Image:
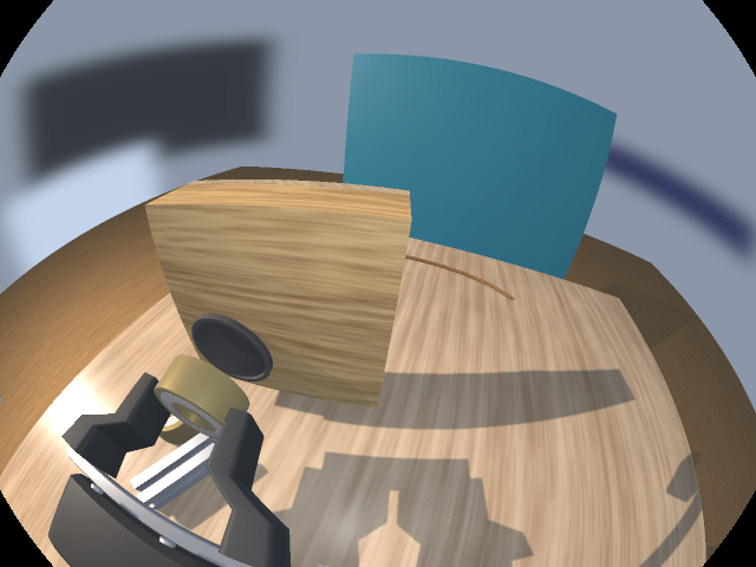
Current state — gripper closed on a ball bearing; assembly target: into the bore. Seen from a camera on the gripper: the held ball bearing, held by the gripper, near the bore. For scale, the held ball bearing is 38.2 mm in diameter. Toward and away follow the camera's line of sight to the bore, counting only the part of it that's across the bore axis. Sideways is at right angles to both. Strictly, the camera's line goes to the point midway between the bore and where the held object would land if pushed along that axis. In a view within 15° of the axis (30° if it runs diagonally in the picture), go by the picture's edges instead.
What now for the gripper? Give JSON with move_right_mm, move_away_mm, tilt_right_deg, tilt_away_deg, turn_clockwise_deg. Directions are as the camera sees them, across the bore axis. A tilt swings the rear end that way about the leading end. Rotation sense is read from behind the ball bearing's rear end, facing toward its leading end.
{"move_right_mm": 0.0, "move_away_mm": 0.0, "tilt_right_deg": 0, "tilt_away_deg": 0, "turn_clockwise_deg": 0}
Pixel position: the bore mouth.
(228, 353)
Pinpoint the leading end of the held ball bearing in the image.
(210, 385)
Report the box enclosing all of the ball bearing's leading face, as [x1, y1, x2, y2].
[174, 354, 249, 410]
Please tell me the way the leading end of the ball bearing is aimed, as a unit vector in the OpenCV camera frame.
[0.09, -0.55, 0.83]
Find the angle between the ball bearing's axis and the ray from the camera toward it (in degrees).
68
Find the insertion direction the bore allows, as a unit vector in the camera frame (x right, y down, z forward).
[0.09, -0.55, 0.83]
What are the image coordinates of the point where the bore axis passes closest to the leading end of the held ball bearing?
(210, 385)
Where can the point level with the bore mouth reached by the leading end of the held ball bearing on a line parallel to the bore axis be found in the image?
(228, 353)
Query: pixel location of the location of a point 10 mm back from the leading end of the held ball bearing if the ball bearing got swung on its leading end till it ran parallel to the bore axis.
(199, 404)
